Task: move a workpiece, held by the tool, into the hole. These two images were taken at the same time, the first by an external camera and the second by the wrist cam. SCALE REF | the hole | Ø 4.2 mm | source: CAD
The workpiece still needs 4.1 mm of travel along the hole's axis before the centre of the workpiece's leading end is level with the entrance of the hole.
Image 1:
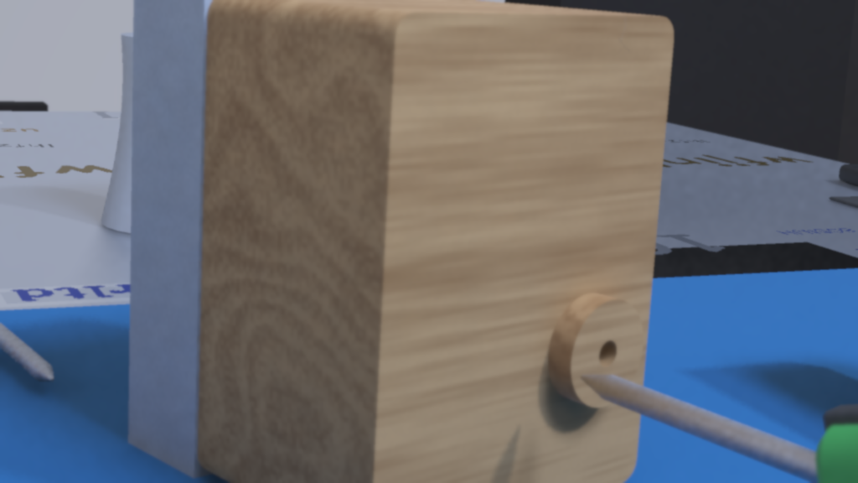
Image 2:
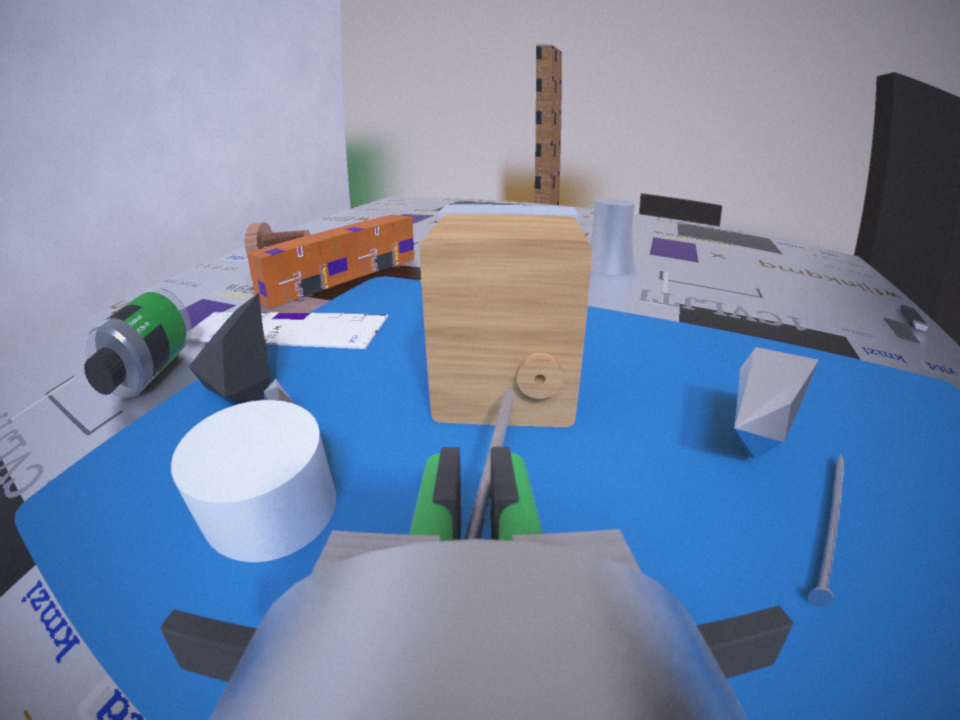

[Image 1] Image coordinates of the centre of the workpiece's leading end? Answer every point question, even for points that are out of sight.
(581, 376)
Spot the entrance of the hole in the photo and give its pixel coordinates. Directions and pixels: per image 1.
(608, 353)
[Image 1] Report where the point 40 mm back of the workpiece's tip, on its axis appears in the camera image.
(800, 462)
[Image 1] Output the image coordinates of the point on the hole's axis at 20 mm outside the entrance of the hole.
(714, 387)
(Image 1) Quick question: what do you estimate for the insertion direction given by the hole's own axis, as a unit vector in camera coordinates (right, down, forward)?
[-0.68, -0.18, 0.71]
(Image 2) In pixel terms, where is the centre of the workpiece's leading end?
(510, 386)
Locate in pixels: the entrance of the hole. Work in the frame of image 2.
(540, 379)
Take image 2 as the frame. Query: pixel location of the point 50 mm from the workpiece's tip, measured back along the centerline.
(487, 481)
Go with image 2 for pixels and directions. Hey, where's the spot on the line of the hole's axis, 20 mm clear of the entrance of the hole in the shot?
(541, 410)
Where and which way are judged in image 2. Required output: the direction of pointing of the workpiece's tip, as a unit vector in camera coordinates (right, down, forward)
[0.18, -0.47, 0.87]
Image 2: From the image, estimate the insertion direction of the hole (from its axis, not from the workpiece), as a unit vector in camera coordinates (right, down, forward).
[0.08, -0.47, 0.88]
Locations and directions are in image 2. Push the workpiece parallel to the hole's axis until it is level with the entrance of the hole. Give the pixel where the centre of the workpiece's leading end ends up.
(511, 380)
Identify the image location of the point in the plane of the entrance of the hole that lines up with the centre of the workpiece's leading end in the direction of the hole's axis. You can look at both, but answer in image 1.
(561, 370)
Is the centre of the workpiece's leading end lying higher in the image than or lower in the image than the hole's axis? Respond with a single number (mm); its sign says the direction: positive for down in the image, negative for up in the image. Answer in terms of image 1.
+4.5
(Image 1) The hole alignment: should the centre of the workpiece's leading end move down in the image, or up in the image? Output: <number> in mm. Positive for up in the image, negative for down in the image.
+4.5
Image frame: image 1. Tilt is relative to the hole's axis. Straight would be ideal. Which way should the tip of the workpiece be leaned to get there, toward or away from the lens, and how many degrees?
Toward the lens, 6°
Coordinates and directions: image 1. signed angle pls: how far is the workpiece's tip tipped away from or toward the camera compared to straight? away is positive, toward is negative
+6°
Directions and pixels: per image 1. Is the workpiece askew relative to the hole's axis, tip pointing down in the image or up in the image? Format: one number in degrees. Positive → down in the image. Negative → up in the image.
-2
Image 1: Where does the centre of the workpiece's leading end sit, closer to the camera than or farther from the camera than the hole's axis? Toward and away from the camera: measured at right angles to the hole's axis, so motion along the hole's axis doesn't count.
Closer
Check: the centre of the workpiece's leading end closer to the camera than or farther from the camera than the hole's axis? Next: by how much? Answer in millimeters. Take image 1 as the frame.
Closer, 9.7 mm
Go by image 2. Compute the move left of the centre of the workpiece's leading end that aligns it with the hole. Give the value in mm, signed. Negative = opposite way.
-10.7
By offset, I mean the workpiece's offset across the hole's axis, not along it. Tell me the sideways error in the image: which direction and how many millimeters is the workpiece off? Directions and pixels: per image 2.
Left, 10.7 mm
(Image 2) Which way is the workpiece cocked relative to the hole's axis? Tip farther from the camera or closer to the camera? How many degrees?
0 degrees
